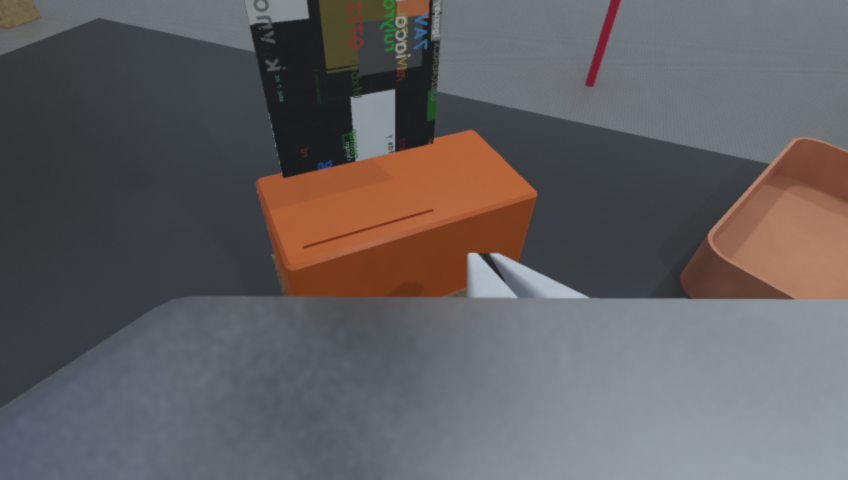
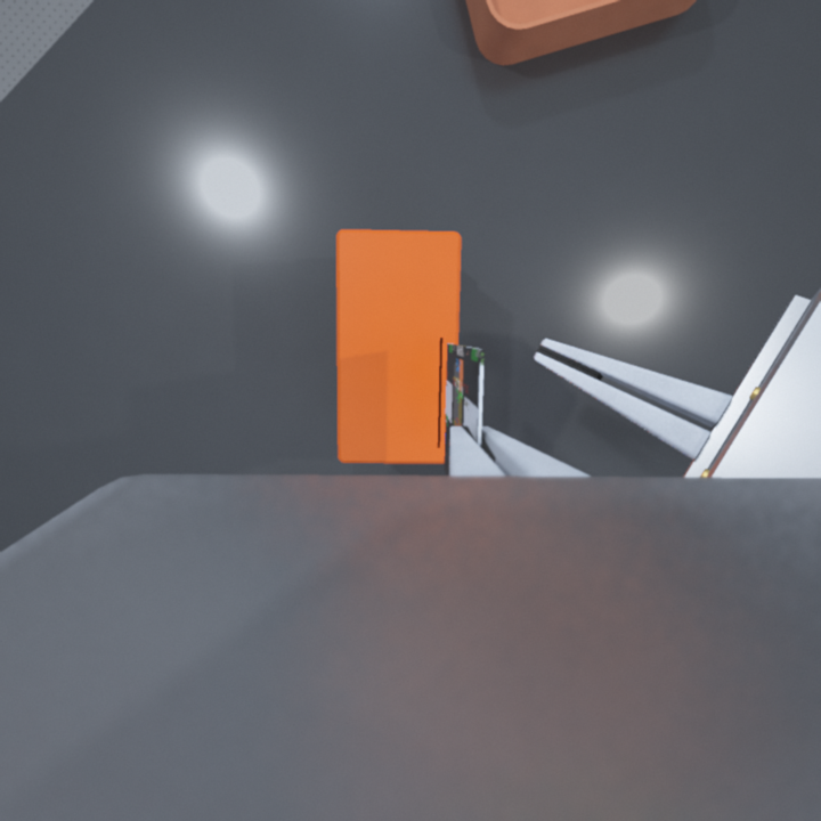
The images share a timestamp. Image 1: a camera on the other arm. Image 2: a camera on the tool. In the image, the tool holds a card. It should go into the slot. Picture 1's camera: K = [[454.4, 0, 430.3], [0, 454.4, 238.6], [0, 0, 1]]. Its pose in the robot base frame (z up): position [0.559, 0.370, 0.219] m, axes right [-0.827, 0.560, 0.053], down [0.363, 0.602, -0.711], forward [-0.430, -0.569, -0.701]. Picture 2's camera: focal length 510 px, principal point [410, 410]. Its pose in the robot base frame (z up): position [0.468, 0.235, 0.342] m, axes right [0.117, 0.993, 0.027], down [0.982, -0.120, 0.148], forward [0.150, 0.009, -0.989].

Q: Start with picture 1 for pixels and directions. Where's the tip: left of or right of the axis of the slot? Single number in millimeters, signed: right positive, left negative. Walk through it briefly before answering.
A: Tip at [362, 159], slot at [371, 227]
Gap along the axis ≈ 32.7 mm
Pushed straight in, it lands at [366, 229]
Its miss has a component of 5.0 px left
Scale that way ≈ 2.57 px/mm
Offset = 5.0 / 2.57 = 1.9 mm
Answer: -1.9
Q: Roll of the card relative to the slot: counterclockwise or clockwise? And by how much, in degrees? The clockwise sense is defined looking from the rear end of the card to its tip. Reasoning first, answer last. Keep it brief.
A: Across its tip, its midline runs from [287, 177] to [429, 144]
Matched to the slot, that would run from [287, 177] to [429, 144]
So it's rolled about 0°
Answer: 0 degrees
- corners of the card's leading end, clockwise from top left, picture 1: [286, 176], [428, 143], [430, 144], [287, 177]
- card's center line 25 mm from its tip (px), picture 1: [358, 90]
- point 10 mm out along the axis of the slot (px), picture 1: [370, 208]
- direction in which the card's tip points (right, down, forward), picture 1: [-0.05, 0.71, 0.70]
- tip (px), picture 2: [446, 407]
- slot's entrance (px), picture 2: [440, 393]
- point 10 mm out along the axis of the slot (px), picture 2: [441, 396]
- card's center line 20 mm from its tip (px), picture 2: [451, 414]
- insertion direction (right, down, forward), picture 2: [-0.03, -0.15, 0.99]
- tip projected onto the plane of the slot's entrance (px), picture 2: [440, 397]
